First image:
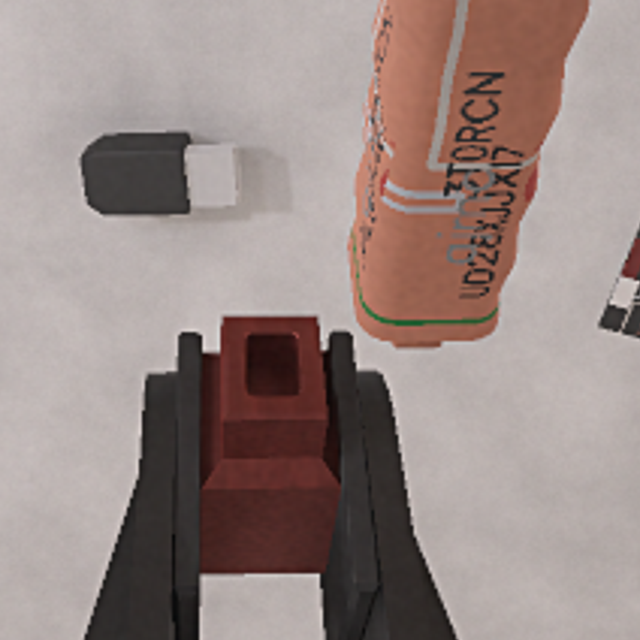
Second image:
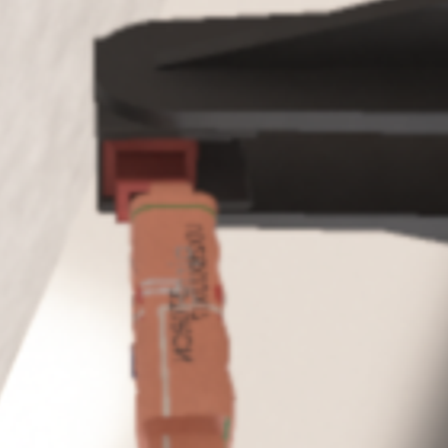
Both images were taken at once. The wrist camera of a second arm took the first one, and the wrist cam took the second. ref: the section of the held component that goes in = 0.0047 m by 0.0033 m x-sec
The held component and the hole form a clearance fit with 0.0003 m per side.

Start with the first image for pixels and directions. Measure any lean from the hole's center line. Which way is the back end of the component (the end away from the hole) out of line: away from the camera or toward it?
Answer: Toward it
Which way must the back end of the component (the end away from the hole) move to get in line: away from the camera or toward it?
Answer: Away from the camera
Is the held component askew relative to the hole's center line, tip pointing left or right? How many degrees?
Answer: Right, 1.3°
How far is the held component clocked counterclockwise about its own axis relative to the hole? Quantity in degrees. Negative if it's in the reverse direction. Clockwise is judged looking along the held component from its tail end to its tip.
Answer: -0.6
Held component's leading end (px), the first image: (412,320)
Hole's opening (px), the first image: (272,362)
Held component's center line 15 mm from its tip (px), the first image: (441,174)
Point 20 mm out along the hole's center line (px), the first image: (289,181)
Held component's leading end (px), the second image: (170,194)
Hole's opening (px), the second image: (150,204)
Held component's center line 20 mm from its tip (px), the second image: (178,329)
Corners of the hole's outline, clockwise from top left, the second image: (129,192), (172,192), (171,215), (129,215)
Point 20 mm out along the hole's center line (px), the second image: (152,324)
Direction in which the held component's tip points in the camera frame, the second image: [-0.08, -0.71, 0.70]
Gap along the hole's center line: 8.2 mm
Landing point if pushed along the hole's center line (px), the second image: (168,148)
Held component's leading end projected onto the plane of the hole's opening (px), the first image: (397,385)
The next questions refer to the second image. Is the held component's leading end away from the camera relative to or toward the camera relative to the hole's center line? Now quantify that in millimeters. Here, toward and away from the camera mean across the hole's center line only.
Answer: Toward, 9.0 mm
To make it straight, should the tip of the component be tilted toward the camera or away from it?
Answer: The tip should be tilted 1.7° away from the camera.
